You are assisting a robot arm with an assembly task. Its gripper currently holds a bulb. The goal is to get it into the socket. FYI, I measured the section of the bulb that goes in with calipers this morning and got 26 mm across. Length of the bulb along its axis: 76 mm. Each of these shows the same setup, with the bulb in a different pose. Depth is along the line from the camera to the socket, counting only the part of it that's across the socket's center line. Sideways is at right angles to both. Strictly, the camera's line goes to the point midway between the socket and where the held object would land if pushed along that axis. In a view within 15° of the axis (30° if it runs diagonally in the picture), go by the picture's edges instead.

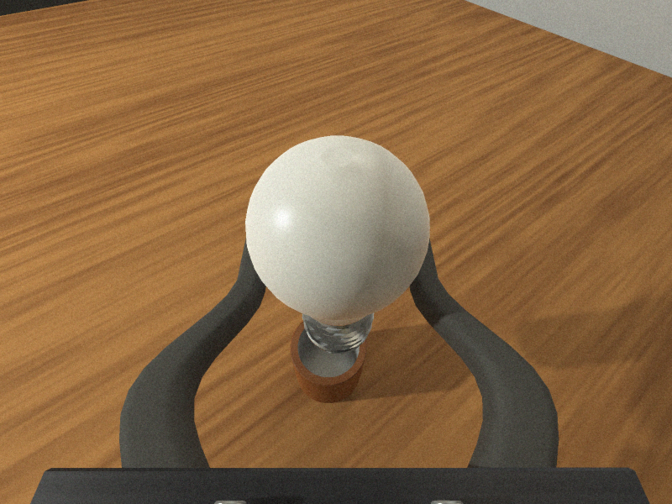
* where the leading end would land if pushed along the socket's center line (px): [336, 346]

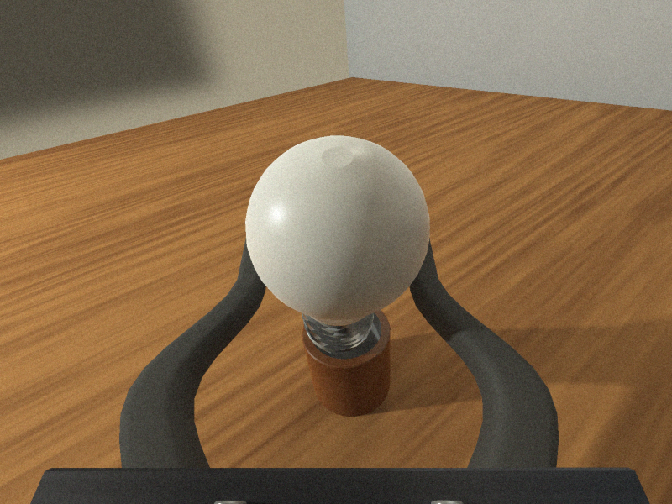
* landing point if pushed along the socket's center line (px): [338, 328]

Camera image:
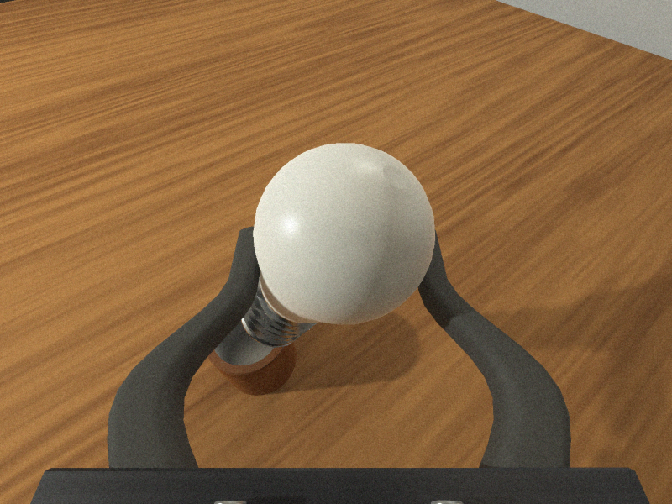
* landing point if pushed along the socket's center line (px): [279, 330]

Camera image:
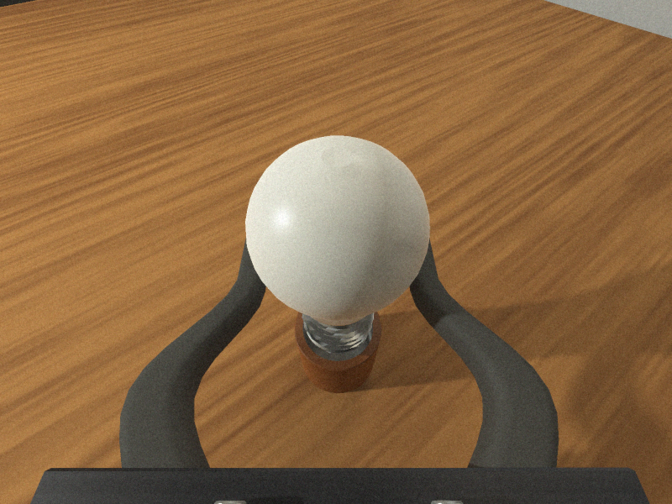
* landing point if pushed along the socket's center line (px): [337, 325]

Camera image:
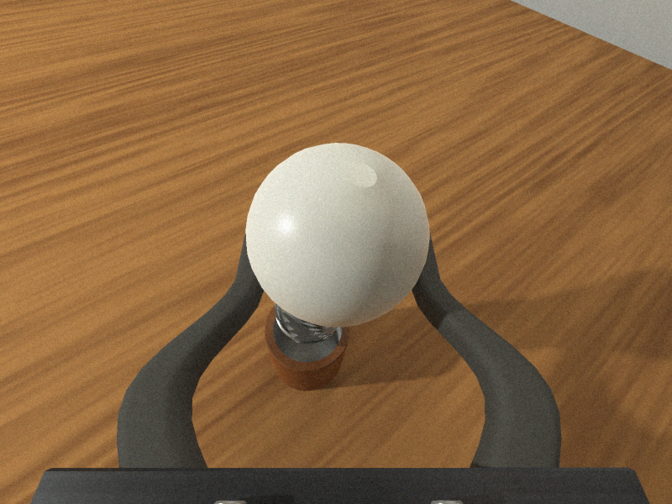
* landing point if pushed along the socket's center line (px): [307, 319]

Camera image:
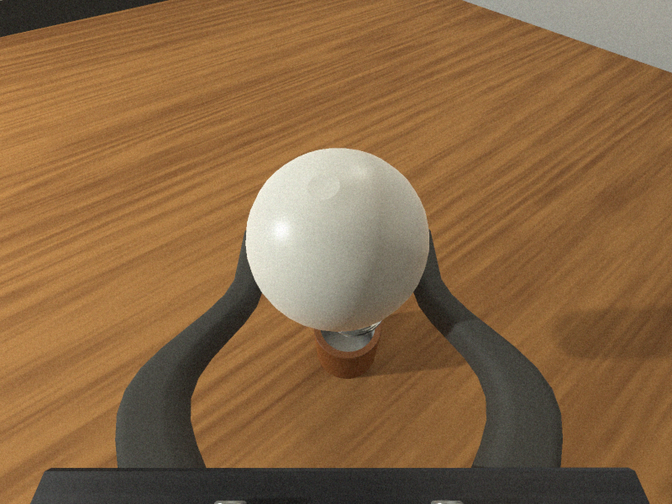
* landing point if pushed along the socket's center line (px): [351, 339]

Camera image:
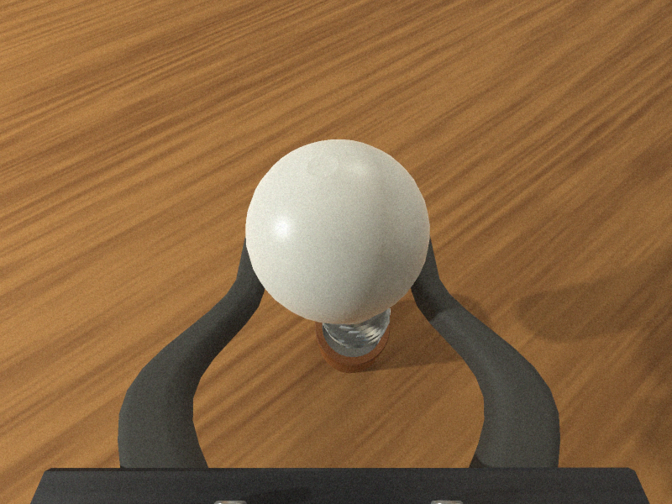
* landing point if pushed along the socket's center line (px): [353, 330]

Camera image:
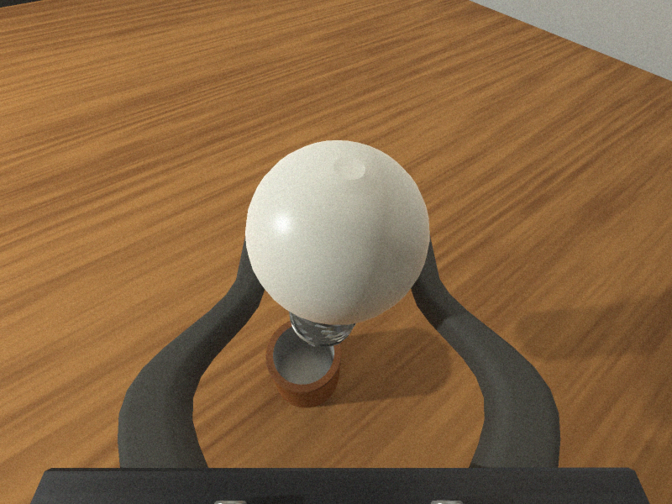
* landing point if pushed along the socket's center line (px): [323, 341]
